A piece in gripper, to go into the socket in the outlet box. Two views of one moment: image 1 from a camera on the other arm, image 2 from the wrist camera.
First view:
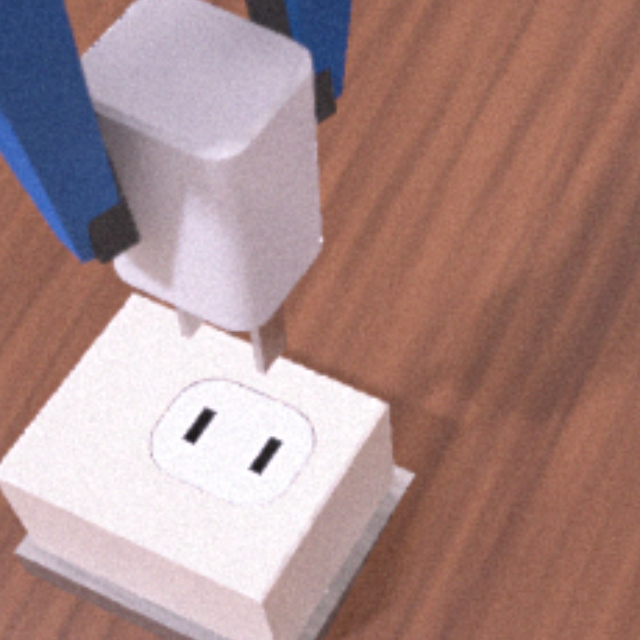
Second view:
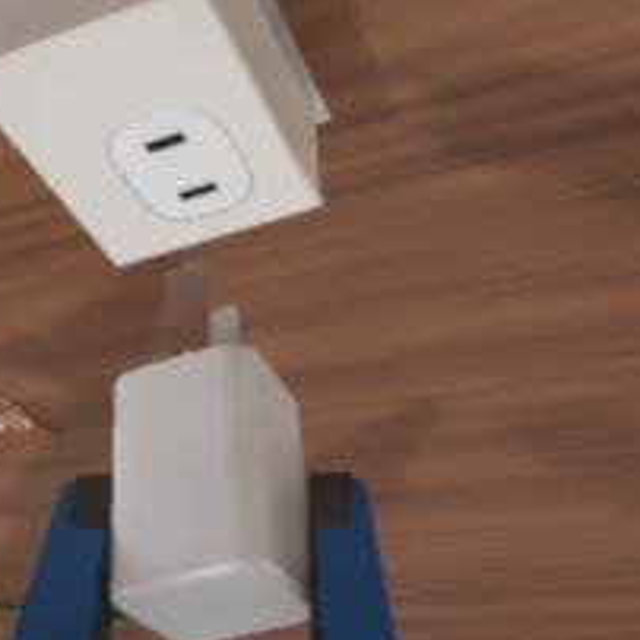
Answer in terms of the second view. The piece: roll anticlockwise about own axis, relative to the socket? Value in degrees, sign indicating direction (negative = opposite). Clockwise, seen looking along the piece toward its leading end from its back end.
-1
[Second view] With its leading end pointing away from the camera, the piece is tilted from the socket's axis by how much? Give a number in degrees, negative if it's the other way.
-1
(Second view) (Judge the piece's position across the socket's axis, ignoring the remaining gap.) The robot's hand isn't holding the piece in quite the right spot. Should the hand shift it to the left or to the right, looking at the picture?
It should shift it to the left.
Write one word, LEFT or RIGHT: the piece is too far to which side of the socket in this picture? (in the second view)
RIGHT
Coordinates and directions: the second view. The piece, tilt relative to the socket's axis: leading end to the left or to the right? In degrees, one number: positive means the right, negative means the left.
-3
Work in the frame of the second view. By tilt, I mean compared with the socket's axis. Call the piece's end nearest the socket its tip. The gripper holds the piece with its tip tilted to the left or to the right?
The tip is tilted to the left.
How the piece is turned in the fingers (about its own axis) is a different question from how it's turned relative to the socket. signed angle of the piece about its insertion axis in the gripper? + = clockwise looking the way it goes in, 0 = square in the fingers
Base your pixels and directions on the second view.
-21°
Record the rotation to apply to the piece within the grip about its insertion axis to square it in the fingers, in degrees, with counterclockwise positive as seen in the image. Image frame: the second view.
-21°
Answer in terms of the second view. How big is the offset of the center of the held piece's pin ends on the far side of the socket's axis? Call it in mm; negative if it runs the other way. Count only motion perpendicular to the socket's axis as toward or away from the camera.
1.6
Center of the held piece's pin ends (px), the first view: (234, 342)
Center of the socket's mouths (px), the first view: (232, 440)
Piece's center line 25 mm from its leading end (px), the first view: (215, 223)
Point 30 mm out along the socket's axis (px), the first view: (200, 328)
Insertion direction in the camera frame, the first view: [-0.03, 0.43, 0.90]
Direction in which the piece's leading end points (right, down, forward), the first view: [-0.08, 0.45, 0.89]
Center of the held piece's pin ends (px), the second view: (203, 289)
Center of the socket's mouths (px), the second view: (182, 167)
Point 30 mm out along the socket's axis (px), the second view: (177, 306)
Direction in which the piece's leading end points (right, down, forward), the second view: [-0.10, -0.78, 0.62]
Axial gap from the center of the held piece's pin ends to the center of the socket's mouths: 25.3 mm
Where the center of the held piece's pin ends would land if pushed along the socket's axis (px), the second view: (205, 175)
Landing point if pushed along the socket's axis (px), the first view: (258, 435)
